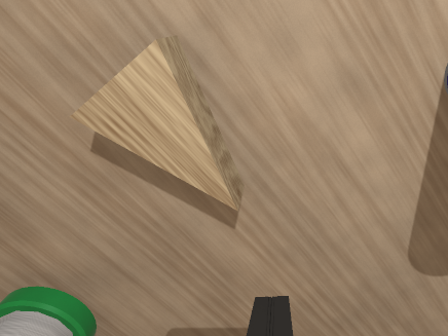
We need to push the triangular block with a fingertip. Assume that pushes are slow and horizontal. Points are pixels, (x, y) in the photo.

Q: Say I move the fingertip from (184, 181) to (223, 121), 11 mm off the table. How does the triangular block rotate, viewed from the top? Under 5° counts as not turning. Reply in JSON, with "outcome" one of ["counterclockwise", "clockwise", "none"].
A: {"outcome": "counterclockwise"}
